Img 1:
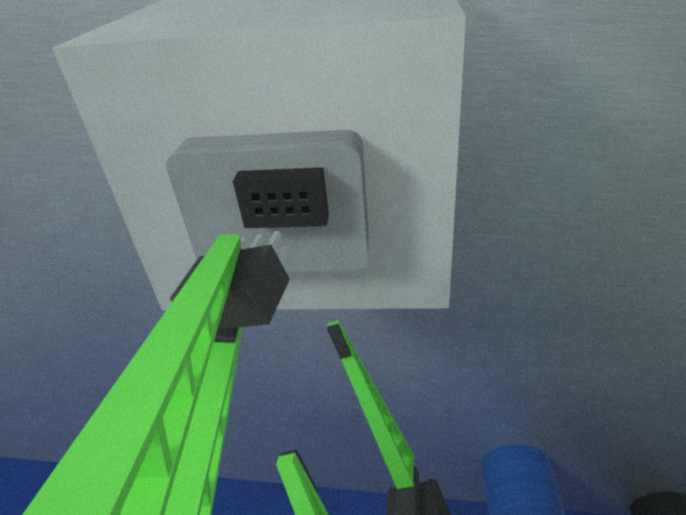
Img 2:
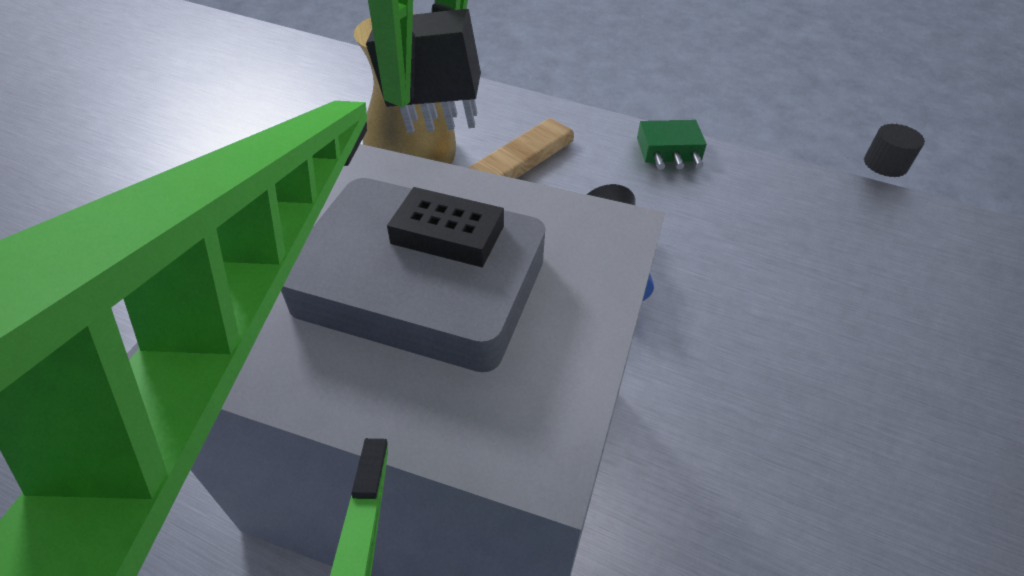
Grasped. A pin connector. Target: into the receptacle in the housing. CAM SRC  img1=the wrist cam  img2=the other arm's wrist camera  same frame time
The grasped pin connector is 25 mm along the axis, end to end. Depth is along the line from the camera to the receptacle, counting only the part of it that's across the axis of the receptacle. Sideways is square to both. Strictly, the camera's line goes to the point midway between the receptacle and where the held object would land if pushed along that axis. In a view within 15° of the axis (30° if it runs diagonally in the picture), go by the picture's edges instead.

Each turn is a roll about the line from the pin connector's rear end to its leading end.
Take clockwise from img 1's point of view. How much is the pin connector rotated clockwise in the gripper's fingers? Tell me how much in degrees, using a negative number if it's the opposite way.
-22
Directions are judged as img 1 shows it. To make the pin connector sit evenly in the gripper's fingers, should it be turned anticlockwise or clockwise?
Clockwise
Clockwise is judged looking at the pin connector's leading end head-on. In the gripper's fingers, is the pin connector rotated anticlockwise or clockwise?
Clockwise
